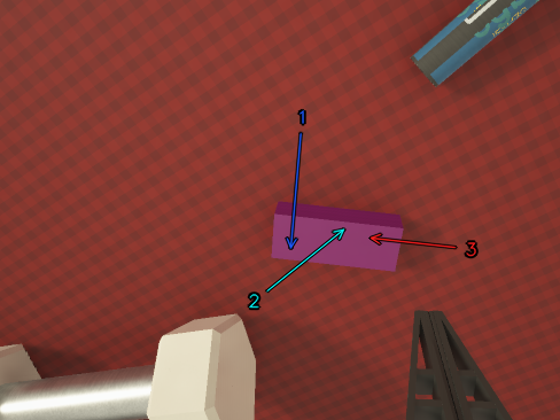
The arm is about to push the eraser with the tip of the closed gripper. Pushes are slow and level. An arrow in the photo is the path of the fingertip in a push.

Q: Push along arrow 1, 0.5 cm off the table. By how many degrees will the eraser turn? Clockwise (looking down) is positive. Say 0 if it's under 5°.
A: -37
